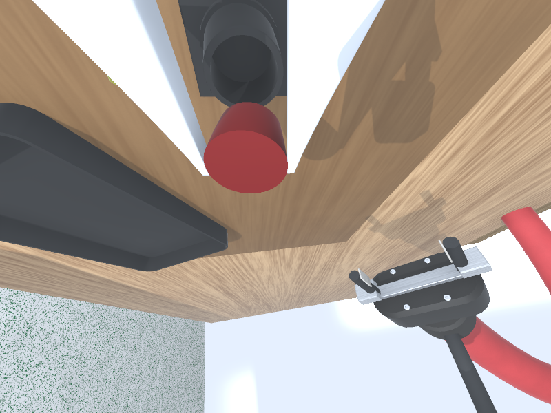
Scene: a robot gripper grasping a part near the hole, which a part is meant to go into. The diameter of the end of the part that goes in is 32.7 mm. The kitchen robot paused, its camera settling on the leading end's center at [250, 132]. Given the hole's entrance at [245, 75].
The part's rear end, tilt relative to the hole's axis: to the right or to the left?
Left
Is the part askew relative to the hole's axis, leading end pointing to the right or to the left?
Right
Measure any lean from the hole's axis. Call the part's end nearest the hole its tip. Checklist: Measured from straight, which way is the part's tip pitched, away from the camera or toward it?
The tip is pitched 5.5° away from the camera.
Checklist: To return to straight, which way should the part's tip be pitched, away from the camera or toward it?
The tip should be pitched 5.5° toward the camera.
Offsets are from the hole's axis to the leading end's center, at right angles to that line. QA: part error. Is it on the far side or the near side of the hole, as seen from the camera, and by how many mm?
Far side, 12.0 mm
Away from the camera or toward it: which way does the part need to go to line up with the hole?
toward
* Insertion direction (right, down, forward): [-0.16, -0.86, 0.49]
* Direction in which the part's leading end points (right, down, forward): [-0.01, -0.82, 0.58]
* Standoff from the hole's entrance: 27.4 mm
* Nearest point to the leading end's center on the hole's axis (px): [249, 109]
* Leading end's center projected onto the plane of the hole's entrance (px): [246, 98]
